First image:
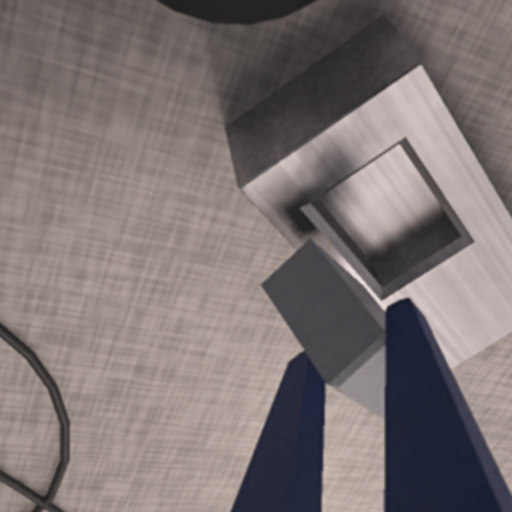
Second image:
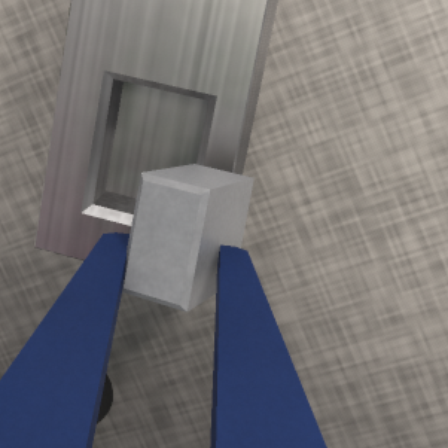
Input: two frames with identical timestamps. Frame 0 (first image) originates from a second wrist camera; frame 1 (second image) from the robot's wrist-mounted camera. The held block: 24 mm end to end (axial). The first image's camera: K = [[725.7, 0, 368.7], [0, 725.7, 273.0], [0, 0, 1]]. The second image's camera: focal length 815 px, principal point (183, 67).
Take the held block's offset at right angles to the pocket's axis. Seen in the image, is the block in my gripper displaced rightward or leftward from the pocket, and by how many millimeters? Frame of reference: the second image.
Rightward, 14.1 mm
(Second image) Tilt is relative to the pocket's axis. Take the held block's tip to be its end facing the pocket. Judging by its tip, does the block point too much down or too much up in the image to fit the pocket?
down
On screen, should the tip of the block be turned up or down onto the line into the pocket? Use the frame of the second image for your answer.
up
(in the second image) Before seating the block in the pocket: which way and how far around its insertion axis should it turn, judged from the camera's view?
clockwise 3.0°
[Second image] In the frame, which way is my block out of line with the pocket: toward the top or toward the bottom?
bottom
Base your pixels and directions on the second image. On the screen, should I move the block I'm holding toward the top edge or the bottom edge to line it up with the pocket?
top
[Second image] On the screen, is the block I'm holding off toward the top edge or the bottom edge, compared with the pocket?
bottom
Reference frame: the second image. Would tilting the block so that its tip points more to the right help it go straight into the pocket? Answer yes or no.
no
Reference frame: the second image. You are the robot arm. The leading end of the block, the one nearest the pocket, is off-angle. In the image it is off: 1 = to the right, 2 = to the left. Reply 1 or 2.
1
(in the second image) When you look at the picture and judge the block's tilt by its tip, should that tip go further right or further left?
The tip should go further left.
